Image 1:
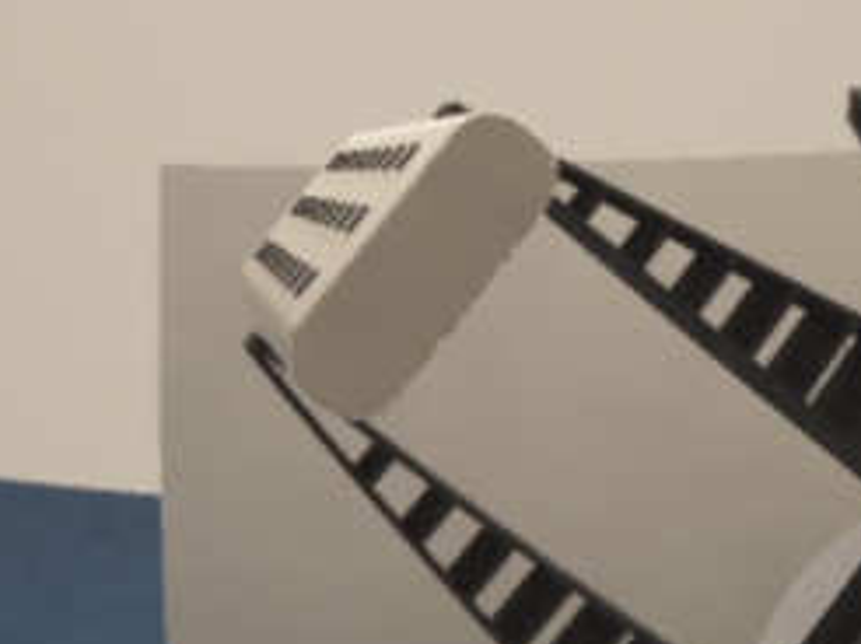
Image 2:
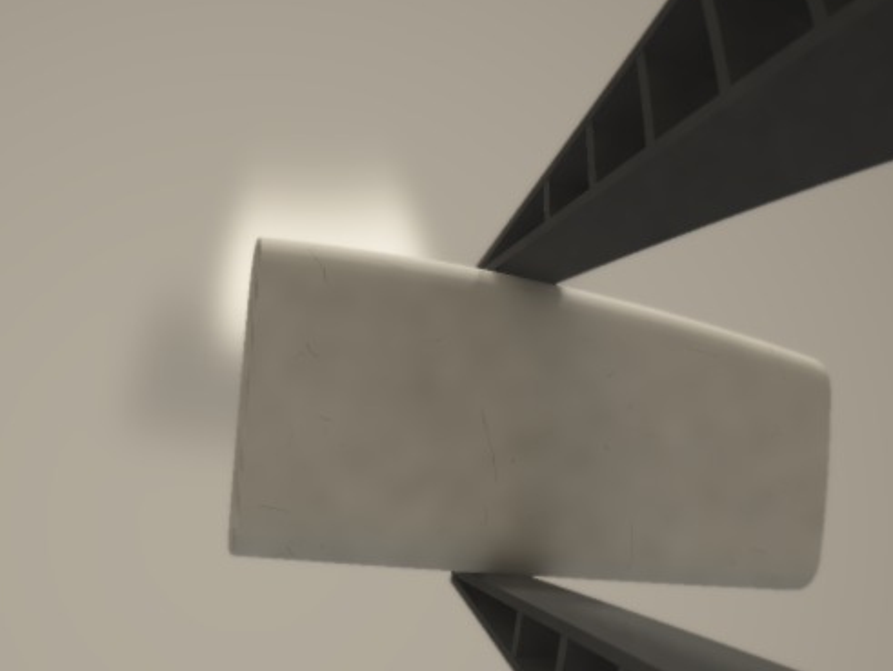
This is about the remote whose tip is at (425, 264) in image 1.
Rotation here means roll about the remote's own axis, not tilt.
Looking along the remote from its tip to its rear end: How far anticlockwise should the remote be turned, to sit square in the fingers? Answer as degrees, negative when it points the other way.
-1

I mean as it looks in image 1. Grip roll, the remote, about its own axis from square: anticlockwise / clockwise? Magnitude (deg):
Anticlockwise, 1°

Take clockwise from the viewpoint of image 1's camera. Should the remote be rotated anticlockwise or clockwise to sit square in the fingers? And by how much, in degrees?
Clockwise, 1°
